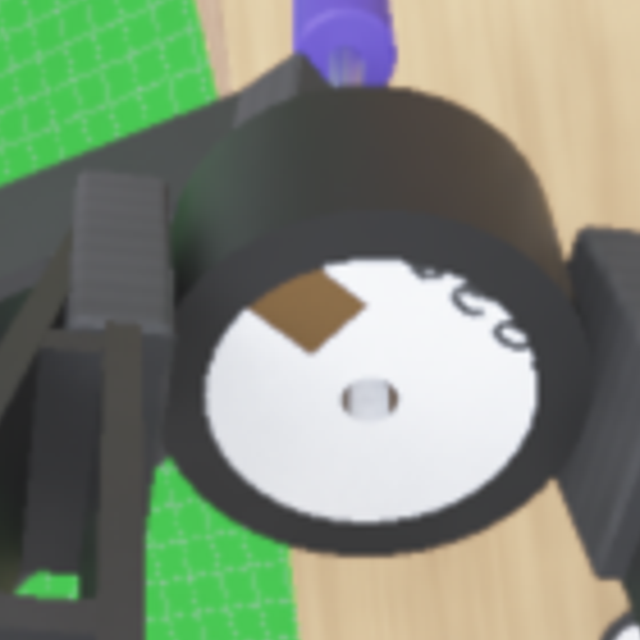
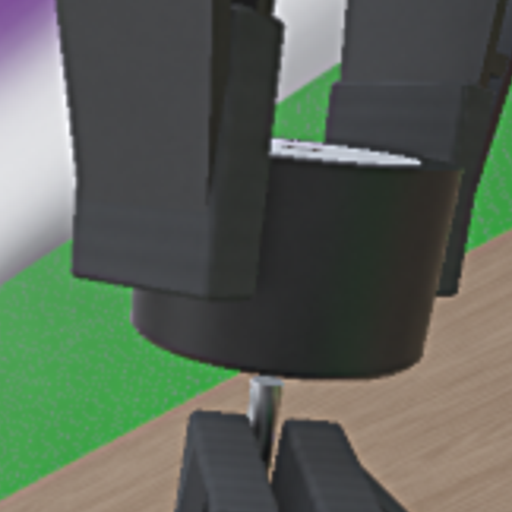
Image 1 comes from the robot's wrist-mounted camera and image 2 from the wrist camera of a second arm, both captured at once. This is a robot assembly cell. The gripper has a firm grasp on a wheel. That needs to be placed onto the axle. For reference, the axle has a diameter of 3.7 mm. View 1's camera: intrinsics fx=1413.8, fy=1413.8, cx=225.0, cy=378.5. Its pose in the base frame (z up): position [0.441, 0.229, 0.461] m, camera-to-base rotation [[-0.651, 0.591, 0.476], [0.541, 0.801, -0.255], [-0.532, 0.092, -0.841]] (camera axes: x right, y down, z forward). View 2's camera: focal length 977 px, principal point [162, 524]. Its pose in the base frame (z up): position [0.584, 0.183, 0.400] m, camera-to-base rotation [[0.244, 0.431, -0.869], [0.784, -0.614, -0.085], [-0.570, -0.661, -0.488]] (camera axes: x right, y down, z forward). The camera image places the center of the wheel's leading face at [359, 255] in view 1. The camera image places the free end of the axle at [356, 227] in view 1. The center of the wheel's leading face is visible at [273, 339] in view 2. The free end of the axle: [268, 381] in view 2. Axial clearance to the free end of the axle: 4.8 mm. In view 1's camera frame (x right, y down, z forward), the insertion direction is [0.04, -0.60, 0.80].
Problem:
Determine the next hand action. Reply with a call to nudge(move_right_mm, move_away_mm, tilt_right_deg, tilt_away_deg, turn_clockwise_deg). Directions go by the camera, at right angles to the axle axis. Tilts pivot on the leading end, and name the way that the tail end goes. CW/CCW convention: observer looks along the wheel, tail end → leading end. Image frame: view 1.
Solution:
nudge(-0.1, 0.1, 0, 0, 0)
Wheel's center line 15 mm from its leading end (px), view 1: [367, 361]
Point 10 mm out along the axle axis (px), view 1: [361, 290]
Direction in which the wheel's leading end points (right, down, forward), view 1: [0.04, -0.60, 0.80]
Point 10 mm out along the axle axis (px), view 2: [281, 292]
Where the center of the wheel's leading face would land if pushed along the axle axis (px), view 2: [267, 380]
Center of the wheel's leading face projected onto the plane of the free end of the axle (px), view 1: [357, 226]
